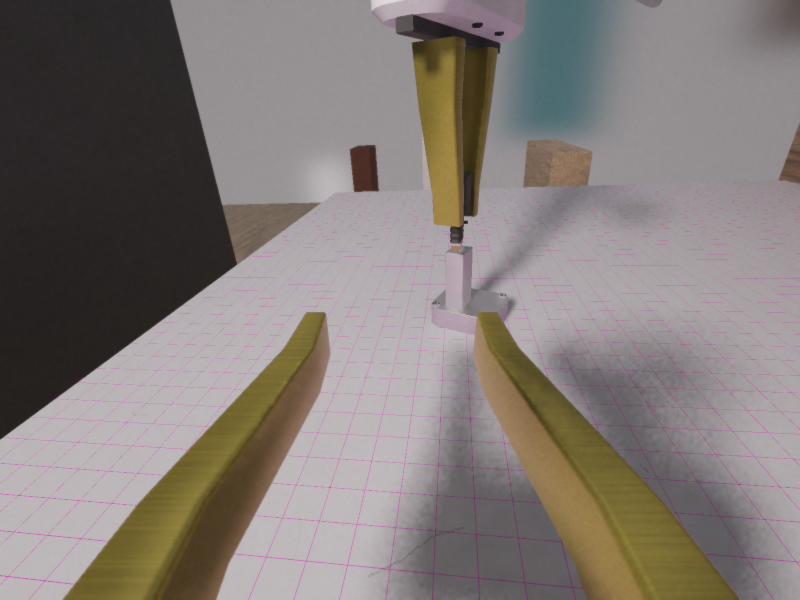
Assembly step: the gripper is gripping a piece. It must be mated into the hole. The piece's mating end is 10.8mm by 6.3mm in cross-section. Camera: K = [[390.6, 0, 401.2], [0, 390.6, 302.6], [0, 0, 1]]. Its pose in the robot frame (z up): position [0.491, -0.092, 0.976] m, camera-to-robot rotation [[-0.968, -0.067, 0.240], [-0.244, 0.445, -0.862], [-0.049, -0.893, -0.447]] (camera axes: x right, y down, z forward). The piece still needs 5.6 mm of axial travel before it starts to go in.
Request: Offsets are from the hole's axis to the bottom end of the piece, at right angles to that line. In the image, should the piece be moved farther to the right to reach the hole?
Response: Yes

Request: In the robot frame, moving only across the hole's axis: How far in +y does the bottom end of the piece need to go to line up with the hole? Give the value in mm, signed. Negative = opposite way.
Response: -20

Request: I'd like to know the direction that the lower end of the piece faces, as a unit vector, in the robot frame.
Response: [0.00, 0.00, -1.00]

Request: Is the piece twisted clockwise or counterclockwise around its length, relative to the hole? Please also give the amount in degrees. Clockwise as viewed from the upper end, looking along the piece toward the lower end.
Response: Can't tell exactly from this view: somewhere between 12 degrees clockwise and 17 degrees counterclockwise. A closer look or another angle would help.

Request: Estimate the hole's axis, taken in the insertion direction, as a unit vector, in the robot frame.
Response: [0.00, 0.00, -1.00]

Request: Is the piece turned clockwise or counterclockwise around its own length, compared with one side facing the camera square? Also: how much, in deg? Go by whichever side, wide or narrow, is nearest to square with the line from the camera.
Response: Hard to tell from this view: probably between 25 degrees clockwise and 3 degrees counterclockwise. I'd look again from closer, or from another side.

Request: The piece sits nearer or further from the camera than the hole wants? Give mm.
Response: Nearer, 20 mm.

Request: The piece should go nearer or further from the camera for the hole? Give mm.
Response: Further, 20 mm.

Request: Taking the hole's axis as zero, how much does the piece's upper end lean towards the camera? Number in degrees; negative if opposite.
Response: 0

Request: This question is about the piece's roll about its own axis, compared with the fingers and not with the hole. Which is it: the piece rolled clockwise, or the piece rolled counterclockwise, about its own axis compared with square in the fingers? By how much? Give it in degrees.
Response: Unclear from this view: somewhere between 5 degrees clockwise and 24 degrees counterclockwise. A closer look or another angle would help.
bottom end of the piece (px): [456, 251]
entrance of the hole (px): [459, 249]
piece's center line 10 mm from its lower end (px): [456, 236]
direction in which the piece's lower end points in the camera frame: [0.05, 0.89, 0.45]
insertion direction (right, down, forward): [0.05, 0.89, 0.45]
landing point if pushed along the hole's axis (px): [456, 259]
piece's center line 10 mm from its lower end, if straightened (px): [456, 236]
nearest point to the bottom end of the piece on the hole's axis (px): [459, 241]
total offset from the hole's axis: 20 mm
